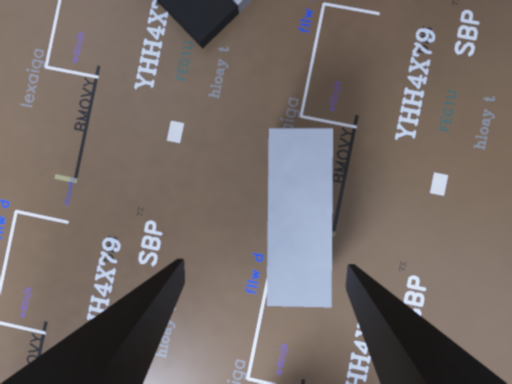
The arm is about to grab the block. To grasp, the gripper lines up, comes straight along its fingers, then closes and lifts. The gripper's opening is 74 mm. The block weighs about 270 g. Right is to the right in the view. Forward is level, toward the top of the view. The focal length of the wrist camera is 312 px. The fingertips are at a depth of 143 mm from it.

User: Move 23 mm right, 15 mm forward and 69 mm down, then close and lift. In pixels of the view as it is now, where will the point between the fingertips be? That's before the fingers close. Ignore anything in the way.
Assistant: (299, 226)

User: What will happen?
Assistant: The fingers miss it, and close on air.

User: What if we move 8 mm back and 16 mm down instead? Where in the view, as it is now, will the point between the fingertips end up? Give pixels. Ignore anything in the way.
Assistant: (265, 281)

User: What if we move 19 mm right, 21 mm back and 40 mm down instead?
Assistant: (298, 293)
